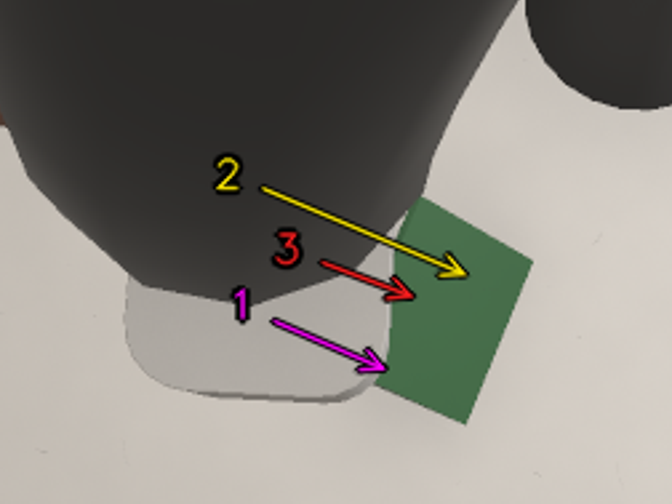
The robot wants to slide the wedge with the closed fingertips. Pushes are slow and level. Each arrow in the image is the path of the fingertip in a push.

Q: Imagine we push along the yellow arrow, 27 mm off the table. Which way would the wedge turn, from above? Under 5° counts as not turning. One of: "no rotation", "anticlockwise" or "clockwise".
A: clockwise
